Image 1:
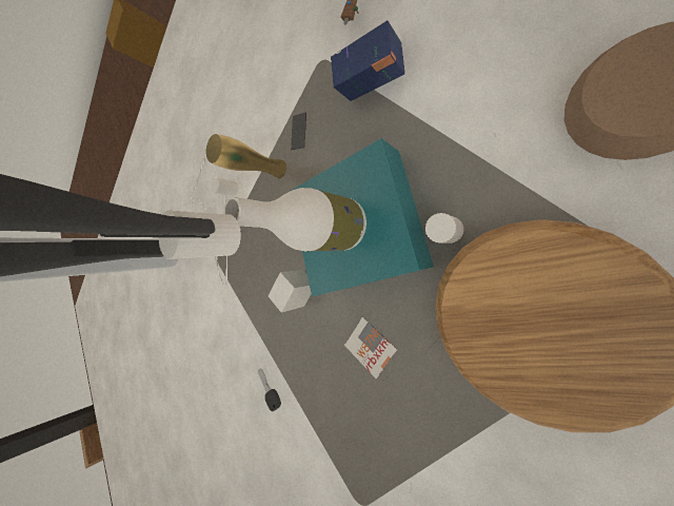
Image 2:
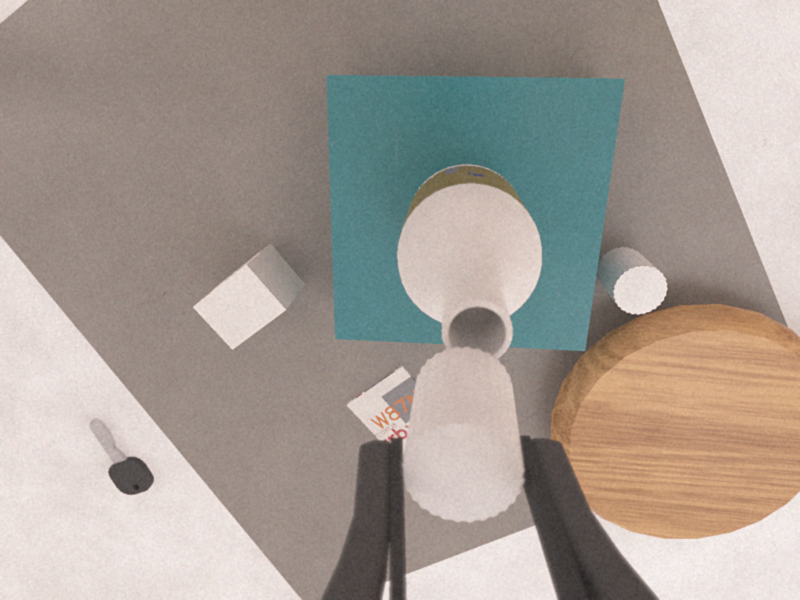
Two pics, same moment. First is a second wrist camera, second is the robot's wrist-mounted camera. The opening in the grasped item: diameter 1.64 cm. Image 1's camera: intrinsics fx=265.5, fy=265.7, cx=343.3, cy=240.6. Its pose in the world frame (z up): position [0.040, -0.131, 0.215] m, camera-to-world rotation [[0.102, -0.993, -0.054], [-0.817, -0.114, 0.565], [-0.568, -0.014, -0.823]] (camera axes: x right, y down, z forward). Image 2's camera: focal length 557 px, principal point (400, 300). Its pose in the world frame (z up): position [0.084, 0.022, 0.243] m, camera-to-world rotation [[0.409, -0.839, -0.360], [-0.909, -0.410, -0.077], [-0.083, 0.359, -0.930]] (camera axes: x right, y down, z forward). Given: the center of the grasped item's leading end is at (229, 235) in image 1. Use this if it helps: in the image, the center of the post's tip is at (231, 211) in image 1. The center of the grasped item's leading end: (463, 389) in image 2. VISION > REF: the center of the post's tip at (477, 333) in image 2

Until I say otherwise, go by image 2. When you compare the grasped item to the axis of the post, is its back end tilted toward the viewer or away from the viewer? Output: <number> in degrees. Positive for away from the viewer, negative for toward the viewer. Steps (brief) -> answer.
If it were straight, the grasped item would be seen about 30° from end-on
It's seen about 31° from end-on
Its back end leans 31 - 30 = 1° away from the viewer, so its leading end points toward the viewer
Answer: 1

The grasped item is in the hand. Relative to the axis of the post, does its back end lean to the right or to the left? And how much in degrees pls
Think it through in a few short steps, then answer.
Leading end at (463, 389)
20 mm back along its center line: (462, 447)
If it were straight, that would be at (466, 446)
The difference has a component of 3.6 px to the left
At about 5.56 px/mm, that's 3.6 / 5.56 = 0.6 mm
Its back end leans asin(0.6 / 20) = 2° that way, so its leading end points to the right
Answer: left, 2°

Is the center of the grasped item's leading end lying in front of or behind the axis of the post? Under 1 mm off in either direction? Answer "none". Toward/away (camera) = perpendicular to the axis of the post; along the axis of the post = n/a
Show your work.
Image 2: leading end at (463, 389), post at (477, 333)
Image 1: leading end at (229, 235), post at (231, 211)
Let g be the gap along the axis, d the offset away from image 2's camera, and s the offset to the right in image 2
s ≈ -3.7 mm
In image 2 it looks 11.7 mm out along the axis: 0.42 g + 0.91 d + 0.03 s = 11.7
In image 1 it looks 0.3 mm out along the axis: 0.85 g - 0.28 d - 0.45 s = 0.3
Solving: g = 2.3 mm, d = 11.9 mm
Answer: behind

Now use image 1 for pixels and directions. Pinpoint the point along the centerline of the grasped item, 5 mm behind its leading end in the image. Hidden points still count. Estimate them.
(219, 235)

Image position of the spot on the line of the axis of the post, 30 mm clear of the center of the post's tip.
(166, 203)

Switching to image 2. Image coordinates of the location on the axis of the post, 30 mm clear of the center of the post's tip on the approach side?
(485, 411)

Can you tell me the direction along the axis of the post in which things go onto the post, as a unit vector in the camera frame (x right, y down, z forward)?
[0.08, -0.36, 0.93]

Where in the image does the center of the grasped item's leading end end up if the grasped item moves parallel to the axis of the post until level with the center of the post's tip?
(463, 384)

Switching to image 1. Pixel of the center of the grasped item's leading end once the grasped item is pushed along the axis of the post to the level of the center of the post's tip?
(233, 235)

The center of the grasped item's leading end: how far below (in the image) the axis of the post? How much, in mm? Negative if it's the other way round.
12.3

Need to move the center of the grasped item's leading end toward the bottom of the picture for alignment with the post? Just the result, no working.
no

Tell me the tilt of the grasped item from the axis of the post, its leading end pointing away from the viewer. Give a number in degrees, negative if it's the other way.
-1
